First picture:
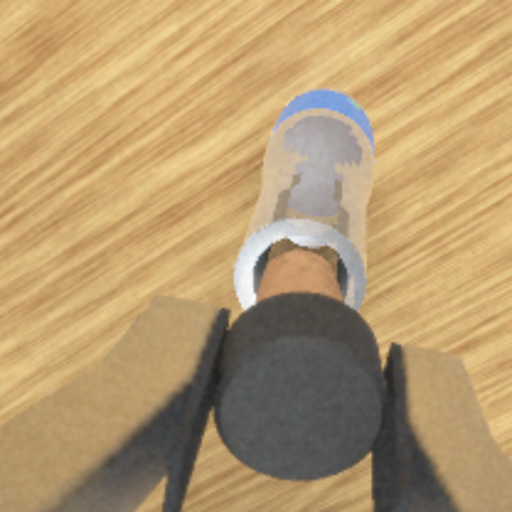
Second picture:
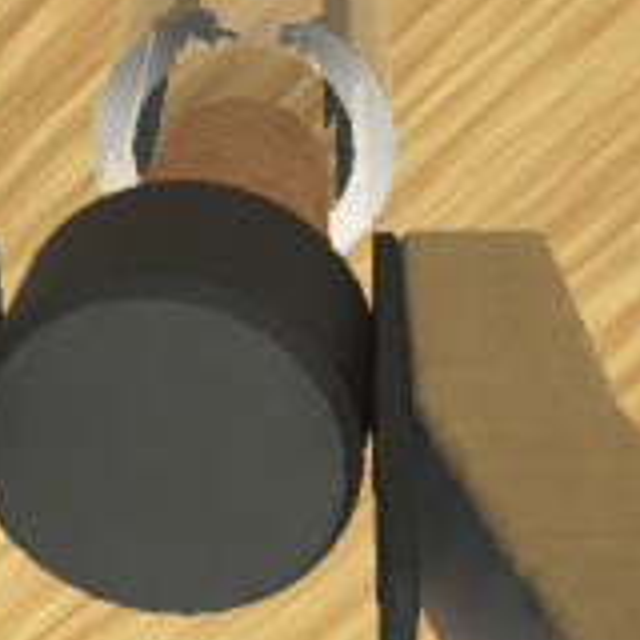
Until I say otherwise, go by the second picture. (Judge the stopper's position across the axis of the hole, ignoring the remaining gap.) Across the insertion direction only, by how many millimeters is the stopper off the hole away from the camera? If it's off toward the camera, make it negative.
+0.8 mm
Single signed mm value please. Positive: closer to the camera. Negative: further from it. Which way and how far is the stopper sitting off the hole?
-0.8
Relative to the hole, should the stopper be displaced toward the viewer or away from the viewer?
Toward the viewer
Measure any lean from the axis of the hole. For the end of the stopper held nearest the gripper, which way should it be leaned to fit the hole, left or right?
right
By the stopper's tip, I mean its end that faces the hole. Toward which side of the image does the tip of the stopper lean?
Right
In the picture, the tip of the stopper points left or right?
right
